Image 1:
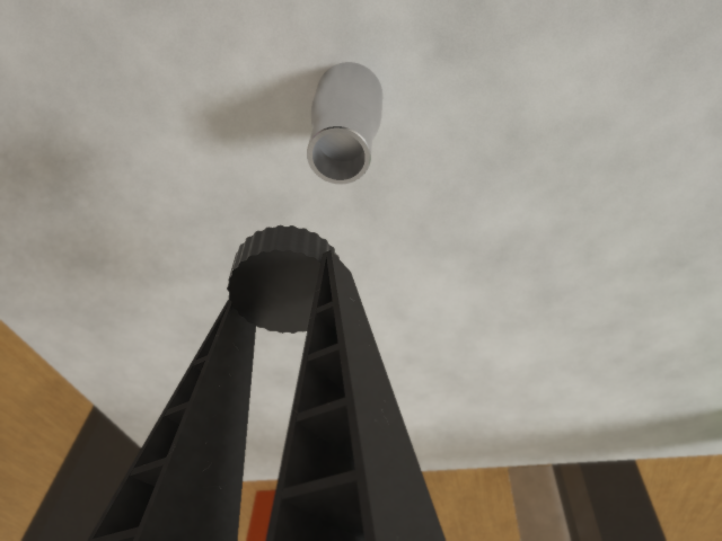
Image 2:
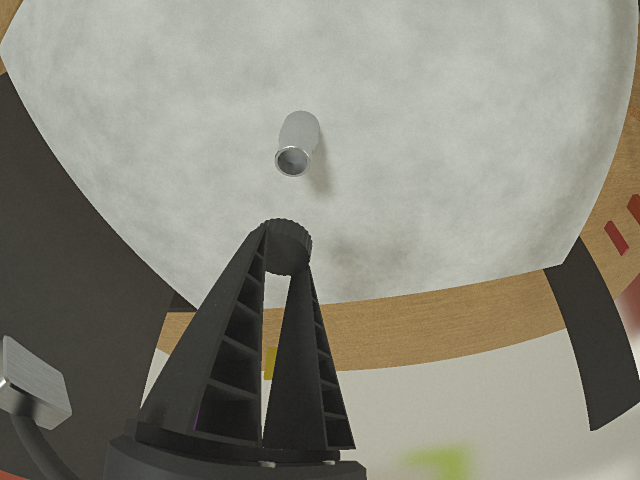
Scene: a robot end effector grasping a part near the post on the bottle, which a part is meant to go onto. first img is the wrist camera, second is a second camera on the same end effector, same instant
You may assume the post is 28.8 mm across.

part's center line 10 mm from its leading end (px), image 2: (280, 252)
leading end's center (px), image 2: (283, 240)
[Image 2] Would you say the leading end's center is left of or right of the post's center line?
right
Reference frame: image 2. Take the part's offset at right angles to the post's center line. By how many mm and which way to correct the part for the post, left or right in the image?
5 mm left
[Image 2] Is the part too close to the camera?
No.
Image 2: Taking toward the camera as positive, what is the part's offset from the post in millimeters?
-9 mm
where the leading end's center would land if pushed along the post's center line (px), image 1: (315, 161)
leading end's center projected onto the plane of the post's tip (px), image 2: (296, 173)
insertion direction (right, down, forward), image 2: [0.05, -0.74, 0.67]
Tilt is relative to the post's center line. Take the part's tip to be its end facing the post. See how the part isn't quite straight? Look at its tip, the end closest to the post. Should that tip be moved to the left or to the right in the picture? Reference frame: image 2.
Left
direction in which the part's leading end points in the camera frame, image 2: [0.09, -0.68, 0.72]
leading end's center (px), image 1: (288, 269)
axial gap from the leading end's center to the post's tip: 72 mm
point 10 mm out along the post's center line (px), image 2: (290, 169)
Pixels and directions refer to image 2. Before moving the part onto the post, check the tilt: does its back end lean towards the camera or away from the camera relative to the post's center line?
towards
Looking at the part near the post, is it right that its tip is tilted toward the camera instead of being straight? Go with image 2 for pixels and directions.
No
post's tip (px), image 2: (292, 162)
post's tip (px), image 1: (338, 157)
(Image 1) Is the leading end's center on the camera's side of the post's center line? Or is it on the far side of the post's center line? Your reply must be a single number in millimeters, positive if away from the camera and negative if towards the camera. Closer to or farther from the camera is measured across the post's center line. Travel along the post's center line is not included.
5
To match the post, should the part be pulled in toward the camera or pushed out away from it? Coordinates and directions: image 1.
Pulled in
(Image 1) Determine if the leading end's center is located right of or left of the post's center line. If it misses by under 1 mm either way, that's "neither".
left
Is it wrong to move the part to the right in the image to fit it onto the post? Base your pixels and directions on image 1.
No
